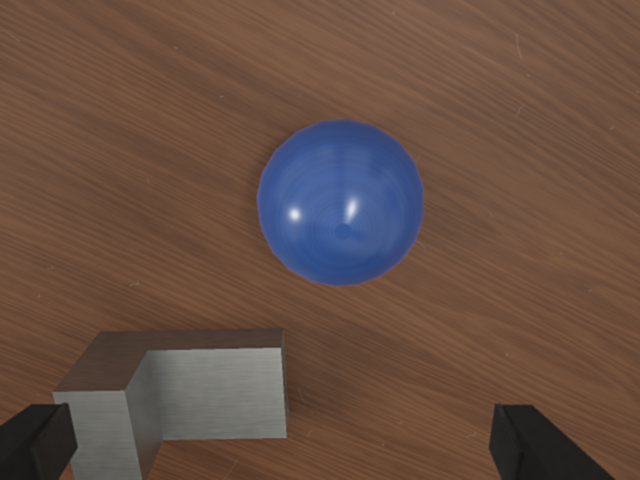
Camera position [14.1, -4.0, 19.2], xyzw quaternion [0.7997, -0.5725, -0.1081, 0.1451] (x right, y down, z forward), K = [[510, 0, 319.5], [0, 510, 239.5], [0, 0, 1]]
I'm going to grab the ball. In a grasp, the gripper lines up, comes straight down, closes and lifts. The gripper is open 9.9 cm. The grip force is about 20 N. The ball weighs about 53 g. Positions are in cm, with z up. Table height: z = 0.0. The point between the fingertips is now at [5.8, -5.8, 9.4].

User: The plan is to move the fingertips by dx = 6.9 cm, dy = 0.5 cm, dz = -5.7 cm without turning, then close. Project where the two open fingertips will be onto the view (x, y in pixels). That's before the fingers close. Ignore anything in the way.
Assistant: [182, 109] and [518, 108]

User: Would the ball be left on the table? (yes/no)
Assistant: yes
